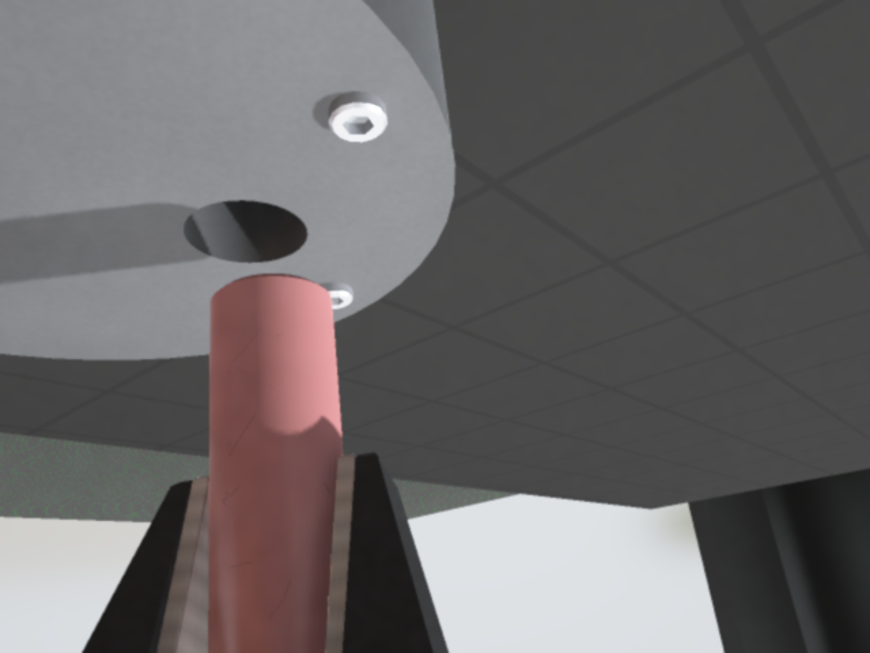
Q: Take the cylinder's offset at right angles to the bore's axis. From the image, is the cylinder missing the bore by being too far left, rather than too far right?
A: No
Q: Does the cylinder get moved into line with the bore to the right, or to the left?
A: left
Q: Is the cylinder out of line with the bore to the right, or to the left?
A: right
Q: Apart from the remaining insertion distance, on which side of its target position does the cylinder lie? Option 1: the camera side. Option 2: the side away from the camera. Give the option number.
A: 1
